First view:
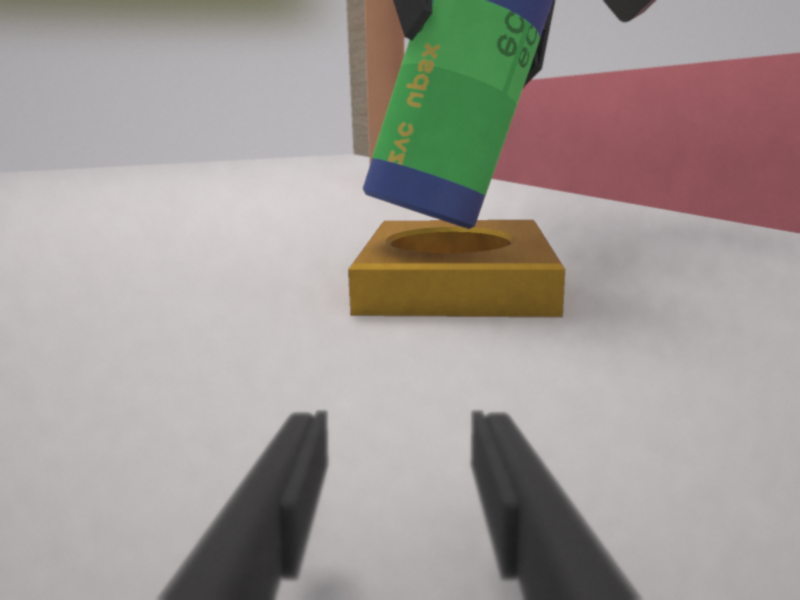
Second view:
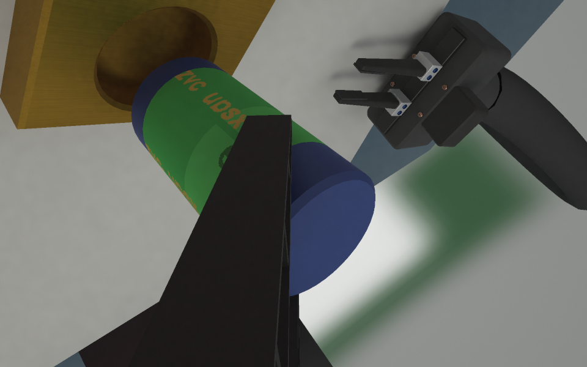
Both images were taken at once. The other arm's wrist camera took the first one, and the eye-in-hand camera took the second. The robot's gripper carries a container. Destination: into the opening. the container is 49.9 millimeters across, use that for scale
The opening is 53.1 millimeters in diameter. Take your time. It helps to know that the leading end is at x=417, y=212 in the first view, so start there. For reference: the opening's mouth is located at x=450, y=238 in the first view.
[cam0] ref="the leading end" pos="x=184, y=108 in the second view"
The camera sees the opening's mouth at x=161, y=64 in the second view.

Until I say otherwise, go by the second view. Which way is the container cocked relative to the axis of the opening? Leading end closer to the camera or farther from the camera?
farther
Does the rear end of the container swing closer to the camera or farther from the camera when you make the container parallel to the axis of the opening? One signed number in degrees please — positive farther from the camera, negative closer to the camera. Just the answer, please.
+21
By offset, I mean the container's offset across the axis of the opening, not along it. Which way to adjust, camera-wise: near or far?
Near.
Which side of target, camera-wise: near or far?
Far.
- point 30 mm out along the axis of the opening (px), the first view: x=449, y=169
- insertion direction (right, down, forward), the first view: [0.03, 0.96, 0.29]
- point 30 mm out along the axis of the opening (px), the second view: x=196, y=112
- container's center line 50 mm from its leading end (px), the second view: x=240, y=161
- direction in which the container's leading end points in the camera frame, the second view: [-0.61, -0.53, 0.59]
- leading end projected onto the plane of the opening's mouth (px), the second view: x=169, y=88
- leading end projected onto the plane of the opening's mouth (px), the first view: x=417, y=243
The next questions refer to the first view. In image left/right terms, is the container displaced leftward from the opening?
Yes
